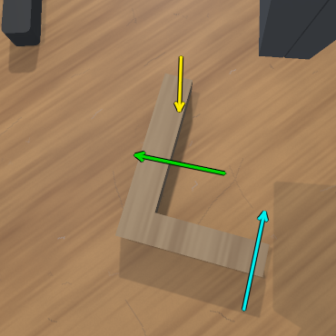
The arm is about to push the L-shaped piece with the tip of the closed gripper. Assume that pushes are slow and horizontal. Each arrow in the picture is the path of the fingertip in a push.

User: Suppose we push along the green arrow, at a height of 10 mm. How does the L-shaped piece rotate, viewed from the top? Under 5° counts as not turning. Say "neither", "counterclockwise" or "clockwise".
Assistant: counterclockwise
